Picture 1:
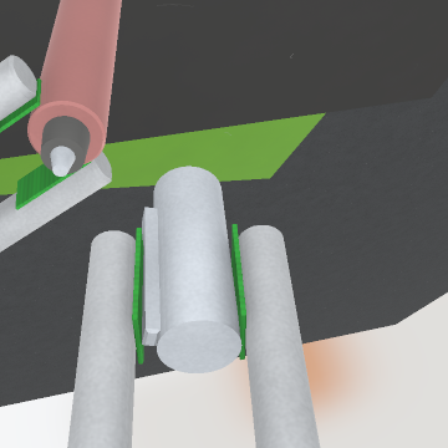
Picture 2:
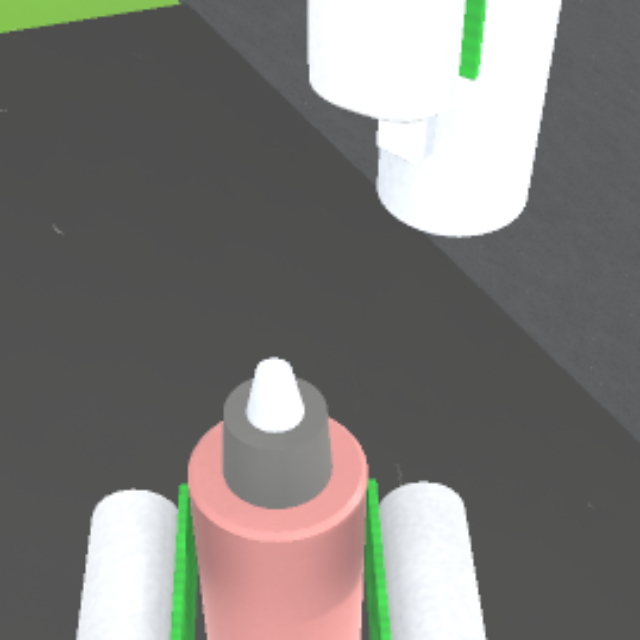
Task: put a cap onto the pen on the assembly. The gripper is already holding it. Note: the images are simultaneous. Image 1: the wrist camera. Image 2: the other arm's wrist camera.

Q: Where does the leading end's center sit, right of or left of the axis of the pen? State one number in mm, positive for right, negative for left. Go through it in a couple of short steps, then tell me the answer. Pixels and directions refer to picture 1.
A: Leading end at (187, 192), pen at (60, 170)
Gap along the axis ≈ 3.0 mm
Pushed straight on, it lands at (187, 183)
Its miss has a component of 127.9 px right
Scale that way ≈ 4.86 px/mm
Offset = 127.9 / 4.86 = 26.3 mm
Answer: 26.3

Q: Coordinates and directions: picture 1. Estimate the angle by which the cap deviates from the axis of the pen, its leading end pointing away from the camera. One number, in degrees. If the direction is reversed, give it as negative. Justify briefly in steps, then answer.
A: Leading end at (187, 192)
30 mm back along its center line: (195, 301)
If it were straight, that would be at (191, 300)
The difference has a component of 0.8 px away from the camera
At about 3.92 px/mm, that's 0.8 / 3.92 = 0.2 mm
Its back end leans asin(0.2 / 30) = 0° that way
Answer: 0

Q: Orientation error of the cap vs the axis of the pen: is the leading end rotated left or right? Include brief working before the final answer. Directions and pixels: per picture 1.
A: Leading end at (187, 192)
30 mm back along its center line: (195, 301)
If it were straight, that would be at (191, 300)
The difference has a component of 4.9 px right
At about 5.66 px/mm, that's 4.9 / 5.66 = 0.9 mm
Its back end leans asin(0.9 / 30) = 2° that way, so its leading end points left
Answer: left
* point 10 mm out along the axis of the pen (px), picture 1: (54, 201)
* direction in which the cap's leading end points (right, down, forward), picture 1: [-0.06, -0.70, 0.71]
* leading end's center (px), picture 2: (451, 191)
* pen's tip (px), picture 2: (273, 370)
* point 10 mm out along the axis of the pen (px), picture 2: (270, 280)
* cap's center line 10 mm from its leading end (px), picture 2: (463, 95)
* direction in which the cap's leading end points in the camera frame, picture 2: [-0.03, 0.61, 0.79]
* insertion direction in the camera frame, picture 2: [-0.01, 0.60, 0.80]
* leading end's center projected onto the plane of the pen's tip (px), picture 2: (449, 217)
